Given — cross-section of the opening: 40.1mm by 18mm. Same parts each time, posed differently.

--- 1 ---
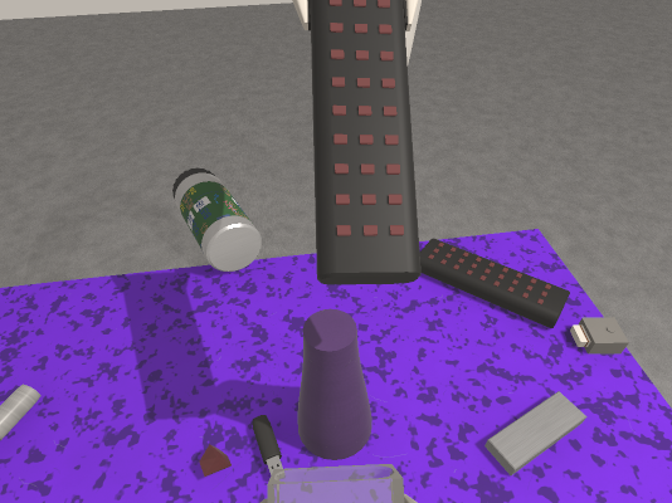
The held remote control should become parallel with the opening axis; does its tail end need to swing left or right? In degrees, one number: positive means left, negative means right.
0
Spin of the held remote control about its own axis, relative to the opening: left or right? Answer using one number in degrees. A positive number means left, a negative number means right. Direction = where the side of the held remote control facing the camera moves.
-2
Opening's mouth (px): [334, 473]
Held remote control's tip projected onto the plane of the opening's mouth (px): [377, 471]

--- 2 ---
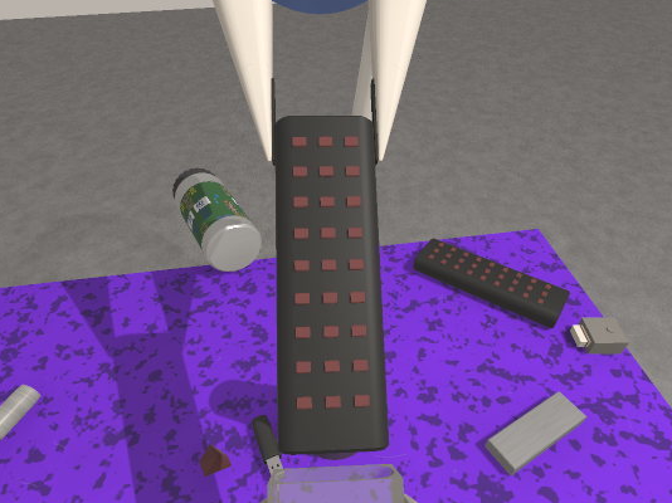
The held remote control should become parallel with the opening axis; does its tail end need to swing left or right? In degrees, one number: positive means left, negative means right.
0
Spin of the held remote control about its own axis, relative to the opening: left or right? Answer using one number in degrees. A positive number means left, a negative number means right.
0
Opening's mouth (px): [334, 473]
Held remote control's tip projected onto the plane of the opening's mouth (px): [334, 473]

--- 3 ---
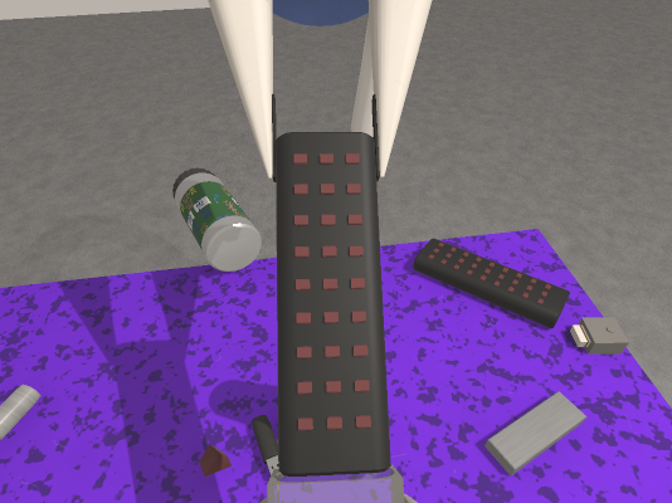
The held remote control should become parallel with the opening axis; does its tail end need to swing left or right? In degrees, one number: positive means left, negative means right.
0
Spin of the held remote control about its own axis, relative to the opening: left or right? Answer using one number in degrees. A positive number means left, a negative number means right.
0
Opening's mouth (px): [334, 473]
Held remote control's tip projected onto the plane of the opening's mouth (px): [335, 473]

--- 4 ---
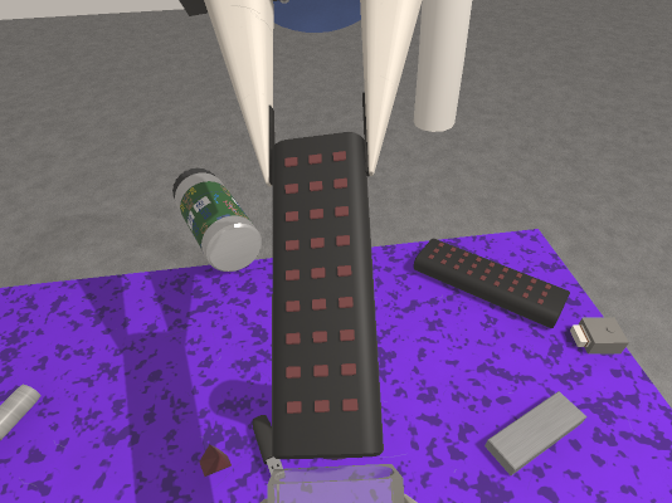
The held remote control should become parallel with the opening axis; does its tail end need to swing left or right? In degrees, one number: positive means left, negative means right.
0
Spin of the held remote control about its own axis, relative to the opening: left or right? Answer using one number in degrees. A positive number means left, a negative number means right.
11
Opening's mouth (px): [334, 473]
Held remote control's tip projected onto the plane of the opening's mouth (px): [328, 474]
